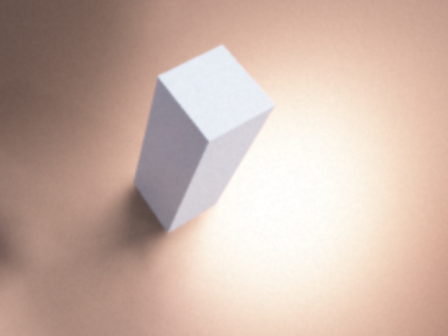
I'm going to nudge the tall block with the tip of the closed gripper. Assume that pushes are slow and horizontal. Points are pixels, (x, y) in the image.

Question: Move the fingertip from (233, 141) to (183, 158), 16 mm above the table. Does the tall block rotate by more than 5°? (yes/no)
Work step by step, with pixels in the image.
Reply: In the image, it goes mostly left.
The center of mass is at (191, 150). Projected to the push's height, it's at (180, 179).
The push's line passes above the center of mass.
Pushing left, above the center of mass, turns it counterclockwise.
Answer: yes
